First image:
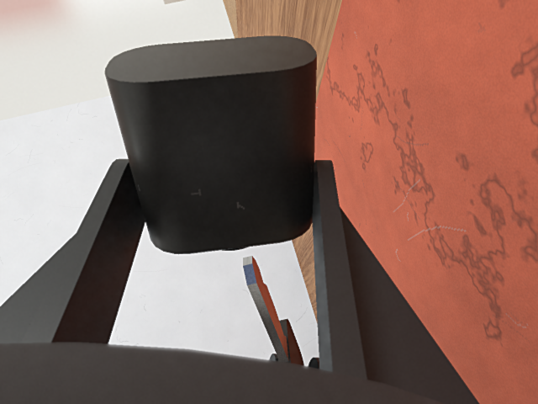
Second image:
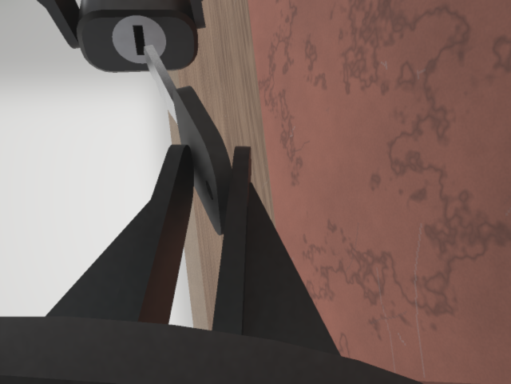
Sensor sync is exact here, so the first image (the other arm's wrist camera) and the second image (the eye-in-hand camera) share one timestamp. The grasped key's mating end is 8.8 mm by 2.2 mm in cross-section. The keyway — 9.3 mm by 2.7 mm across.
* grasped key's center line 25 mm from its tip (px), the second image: (175, 107)

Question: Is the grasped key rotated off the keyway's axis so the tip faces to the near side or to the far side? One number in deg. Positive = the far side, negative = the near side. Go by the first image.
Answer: 3

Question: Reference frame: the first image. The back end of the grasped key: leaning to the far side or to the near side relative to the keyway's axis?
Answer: near side
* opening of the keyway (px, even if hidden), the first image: (232, 226)
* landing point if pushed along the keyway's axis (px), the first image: (244, 228)
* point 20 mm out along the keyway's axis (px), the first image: (240, 291)
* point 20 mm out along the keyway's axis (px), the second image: (141, 82)

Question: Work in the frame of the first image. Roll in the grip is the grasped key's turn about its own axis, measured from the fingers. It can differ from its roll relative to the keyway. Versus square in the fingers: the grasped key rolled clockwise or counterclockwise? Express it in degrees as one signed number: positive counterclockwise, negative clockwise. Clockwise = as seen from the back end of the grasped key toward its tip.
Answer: -1
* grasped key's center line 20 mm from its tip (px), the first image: (271, 318)

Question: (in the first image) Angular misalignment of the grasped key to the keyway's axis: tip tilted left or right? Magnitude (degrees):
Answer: 13 deg left

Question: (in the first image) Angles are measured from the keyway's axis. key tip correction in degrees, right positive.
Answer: 13
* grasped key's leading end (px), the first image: (247, 260)

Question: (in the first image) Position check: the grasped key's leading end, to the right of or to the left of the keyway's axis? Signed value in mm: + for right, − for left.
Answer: 2

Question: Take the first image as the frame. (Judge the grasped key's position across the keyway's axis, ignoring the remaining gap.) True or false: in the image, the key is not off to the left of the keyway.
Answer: True

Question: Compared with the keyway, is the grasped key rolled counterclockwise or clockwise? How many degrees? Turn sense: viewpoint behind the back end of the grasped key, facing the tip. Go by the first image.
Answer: 4 deg counterclockwise
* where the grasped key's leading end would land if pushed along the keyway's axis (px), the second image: (147, 37)
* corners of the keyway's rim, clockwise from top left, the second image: (132, 25), (142, 24), (146, 55), (137, 55)
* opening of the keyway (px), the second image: (139, 40)

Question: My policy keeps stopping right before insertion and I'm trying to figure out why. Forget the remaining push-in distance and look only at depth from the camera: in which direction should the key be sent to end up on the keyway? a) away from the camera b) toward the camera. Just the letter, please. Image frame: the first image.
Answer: a

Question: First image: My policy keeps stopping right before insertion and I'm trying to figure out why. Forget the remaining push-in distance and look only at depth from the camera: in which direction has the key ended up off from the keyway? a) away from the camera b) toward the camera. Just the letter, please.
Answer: b
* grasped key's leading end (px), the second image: (148, 55)
